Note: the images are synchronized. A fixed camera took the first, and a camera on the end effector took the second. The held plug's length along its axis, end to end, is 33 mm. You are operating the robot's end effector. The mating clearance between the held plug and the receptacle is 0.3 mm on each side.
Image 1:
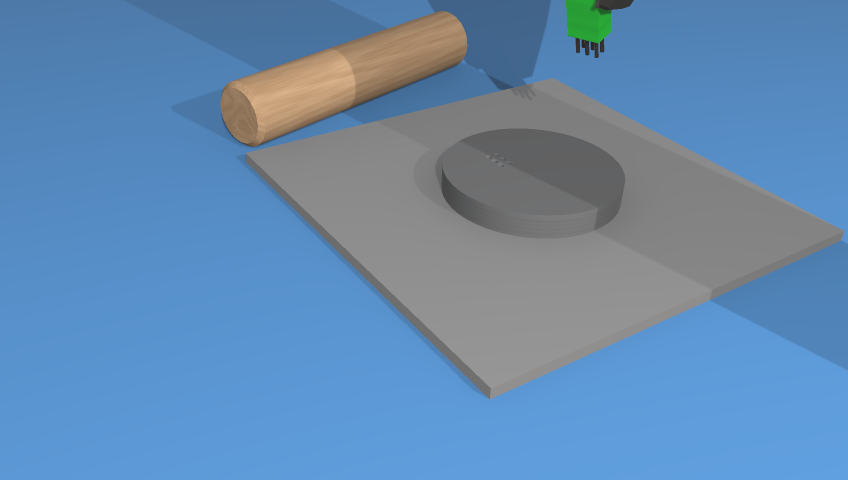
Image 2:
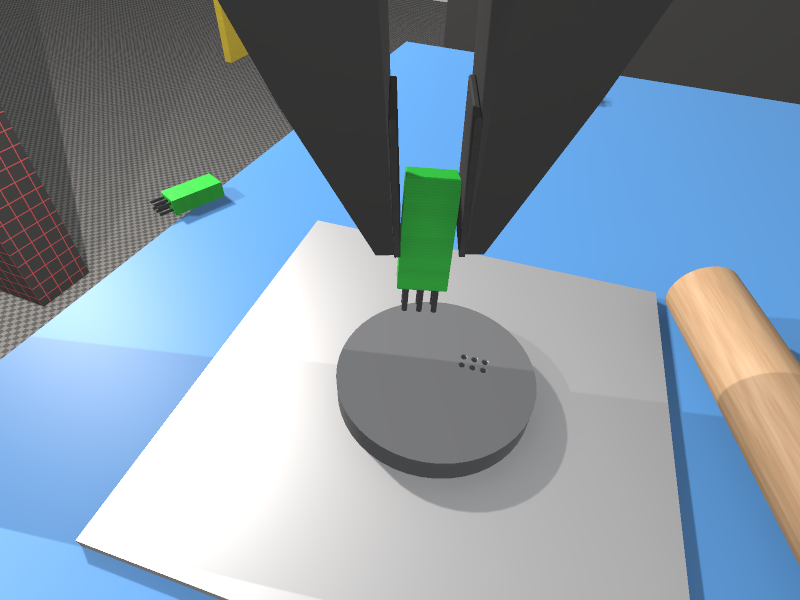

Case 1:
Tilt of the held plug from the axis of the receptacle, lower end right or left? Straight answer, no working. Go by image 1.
Right
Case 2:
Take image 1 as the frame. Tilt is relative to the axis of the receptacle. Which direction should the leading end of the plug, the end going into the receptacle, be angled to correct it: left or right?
left
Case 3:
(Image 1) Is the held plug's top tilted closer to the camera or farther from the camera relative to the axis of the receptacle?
Closer
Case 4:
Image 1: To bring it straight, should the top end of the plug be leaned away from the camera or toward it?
Lean it 11 degrees away from the camera.
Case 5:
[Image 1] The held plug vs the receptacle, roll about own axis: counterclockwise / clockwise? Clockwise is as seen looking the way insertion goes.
Counterclockwise
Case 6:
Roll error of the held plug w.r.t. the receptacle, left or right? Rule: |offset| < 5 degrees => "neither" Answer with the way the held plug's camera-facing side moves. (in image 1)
Right
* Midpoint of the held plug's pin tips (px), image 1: (590, 51)
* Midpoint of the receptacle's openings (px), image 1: (498, 160)
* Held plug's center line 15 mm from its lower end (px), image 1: (588, 10)
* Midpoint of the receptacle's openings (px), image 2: (473, 363)
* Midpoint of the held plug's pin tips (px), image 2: (418, 306)
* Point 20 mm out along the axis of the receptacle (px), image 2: (483, 321)
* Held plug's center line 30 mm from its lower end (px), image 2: (431, 184)
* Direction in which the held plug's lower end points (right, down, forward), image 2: [-0.08, 0.87, 0.49]
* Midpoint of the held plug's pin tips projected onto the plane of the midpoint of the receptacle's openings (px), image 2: (409, 404)
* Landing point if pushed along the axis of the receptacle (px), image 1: (573, 163)
